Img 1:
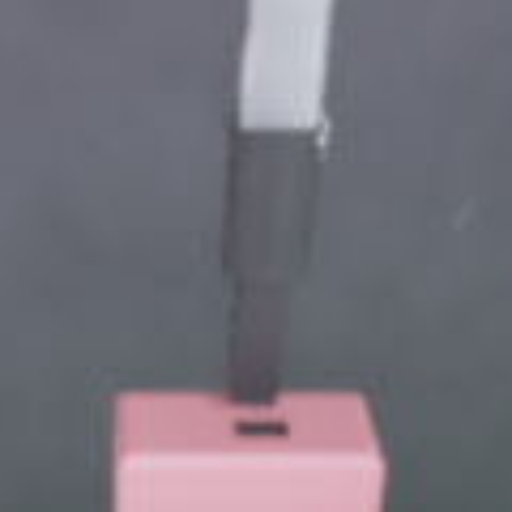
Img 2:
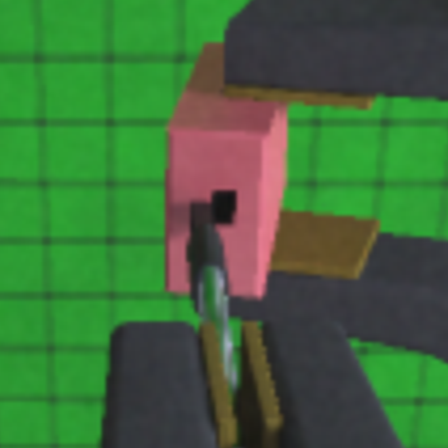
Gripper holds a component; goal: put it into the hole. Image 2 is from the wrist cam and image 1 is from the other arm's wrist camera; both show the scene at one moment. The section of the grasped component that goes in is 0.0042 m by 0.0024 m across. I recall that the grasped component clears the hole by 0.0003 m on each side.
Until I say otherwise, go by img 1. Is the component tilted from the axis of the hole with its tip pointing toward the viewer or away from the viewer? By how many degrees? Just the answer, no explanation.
9° away

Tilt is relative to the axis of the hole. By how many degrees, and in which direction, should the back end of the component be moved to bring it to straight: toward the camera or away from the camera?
9°, away from the camera

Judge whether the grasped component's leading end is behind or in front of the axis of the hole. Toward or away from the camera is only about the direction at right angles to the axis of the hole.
Behind

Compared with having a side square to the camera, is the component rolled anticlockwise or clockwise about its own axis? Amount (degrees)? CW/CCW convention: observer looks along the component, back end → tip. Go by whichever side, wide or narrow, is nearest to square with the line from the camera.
Can't tell exactly from this view: somewhere between 9° clockwise and 32° anticlockwise. I'd look again from closer, or from another side.

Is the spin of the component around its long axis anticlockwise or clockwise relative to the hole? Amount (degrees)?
Can't tell exactly from this view: probably between 20° clockwise and 10° anticlockwise. A closer look or another angle would help.
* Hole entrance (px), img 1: (261, 429)
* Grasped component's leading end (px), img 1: (251, 398)
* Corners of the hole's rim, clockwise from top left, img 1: (232, 421), (287, 421), (291, 437), (234, 437)
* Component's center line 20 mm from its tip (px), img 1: (272, 186)
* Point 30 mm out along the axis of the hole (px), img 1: (287, 69)
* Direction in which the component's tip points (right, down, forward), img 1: [-0.01, 0.72, 0.69]
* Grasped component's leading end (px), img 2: (199, 215)
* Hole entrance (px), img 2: (223, 207)
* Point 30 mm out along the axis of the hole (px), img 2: (197, 299)
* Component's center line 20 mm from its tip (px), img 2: (208, 274)
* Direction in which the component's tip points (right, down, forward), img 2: [0.01, -0.44, 0.90]
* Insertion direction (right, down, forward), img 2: [0.16, -0.44, 0.89]
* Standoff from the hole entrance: 1 mm
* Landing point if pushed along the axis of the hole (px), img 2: (201, 211)
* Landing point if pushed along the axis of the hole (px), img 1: (250, 413)

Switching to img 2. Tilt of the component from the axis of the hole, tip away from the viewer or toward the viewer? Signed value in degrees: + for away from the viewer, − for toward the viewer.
2

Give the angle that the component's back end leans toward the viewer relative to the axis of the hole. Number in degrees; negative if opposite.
2

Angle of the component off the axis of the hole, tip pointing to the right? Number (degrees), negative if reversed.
-9

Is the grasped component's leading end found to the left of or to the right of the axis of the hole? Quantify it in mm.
3 mm left

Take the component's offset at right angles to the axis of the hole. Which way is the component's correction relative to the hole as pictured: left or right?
Right
